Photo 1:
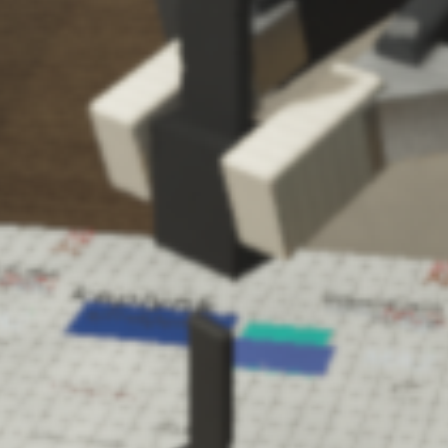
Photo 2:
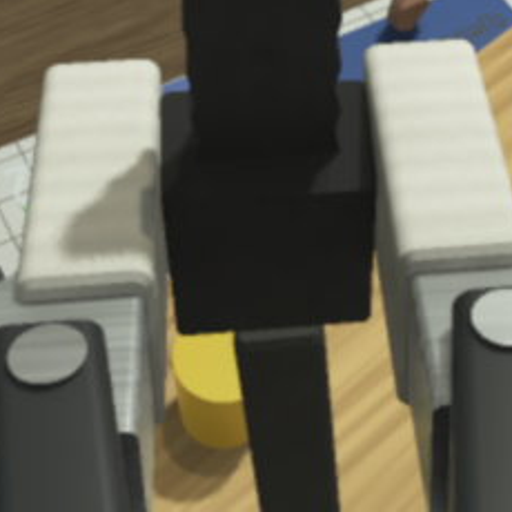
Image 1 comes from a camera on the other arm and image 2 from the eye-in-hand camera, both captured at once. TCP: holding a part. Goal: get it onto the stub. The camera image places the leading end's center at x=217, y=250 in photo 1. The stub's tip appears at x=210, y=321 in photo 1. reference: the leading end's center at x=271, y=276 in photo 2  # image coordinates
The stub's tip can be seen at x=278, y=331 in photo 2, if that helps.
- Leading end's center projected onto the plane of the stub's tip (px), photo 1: x=217, y=316
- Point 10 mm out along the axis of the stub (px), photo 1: x=210, y=260
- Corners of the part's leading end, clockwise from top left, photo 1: x=151, y=245, x=201, y=219, x=284, y=255, x=234, y=284
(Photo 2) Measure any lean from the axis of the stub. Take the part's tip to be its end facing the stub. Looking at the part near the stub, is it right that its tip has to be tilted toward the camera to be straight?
Yes
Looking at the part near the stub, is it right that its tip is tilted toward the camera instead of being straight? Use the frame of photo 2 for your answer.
No
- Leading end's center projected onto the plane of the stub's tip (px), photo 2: x=280, y=347
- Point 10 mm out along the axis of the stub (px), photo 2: x=270, y=266
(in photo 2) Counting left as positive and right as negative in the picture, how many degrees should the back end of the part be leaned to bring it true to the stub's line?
3°
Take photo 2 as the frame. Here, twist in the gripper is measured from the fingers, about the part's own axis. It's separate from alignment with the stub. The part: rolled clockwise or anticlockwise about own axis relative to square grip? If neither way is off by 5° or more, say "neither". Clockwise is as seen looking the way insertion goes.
neither
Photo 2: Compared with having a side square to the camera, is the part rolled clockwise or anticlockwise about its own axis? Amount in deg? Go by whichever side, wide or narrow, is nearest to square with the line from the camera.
1° anticlockwise
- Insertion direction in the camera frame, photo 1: [-0.03, 0.90, 0.44]
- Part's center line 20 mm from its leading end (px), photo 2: x=265, y=127
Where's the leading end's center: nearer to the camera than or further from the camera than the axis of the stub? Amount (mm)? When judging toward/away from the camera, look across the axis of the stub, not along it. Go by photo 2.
1.5 mm nearer
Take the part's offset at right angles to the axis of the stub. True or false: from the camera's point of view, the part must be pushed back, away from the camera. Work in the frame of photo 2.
True
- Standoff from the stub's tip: 10.9 mm
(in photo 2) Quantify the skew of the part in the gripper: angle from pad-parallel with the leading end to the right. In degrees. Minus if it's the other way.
0
